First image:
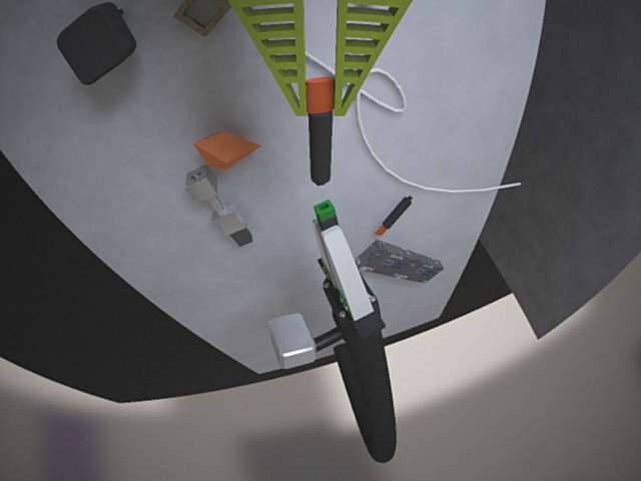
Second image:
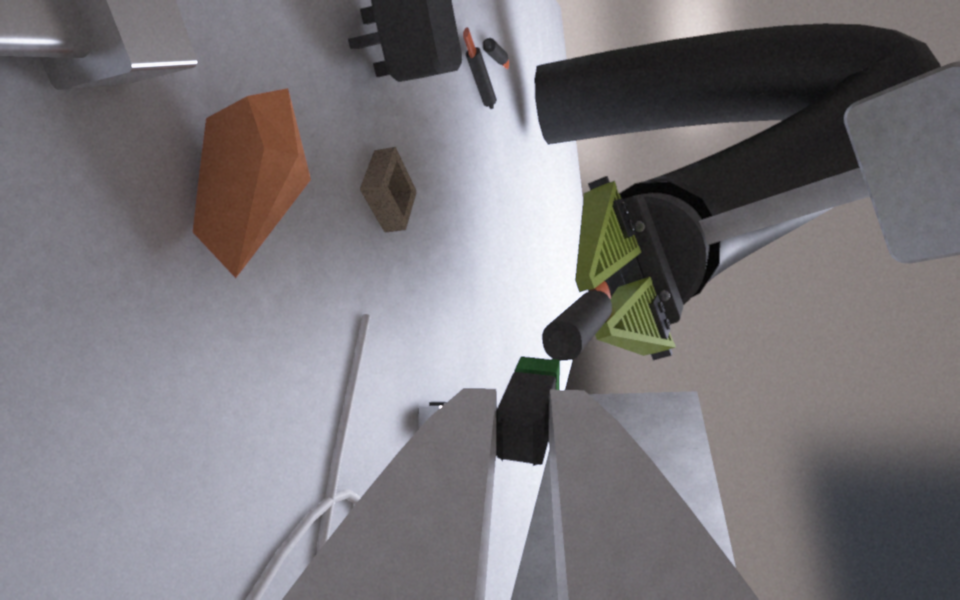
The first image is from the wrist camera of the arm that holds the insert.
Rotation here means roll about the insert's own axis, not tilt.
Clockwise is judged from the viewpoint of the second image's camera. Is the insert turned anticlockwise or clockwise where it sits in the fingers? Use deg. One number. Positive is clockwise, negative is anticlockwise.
14

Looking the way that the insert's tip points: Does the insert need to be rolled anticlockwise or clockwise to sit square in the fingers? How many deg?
clockwise, 14°

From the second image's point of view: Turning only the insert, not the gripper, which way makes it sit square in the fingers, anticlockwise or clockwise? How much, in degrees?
anticlockwise, 14°
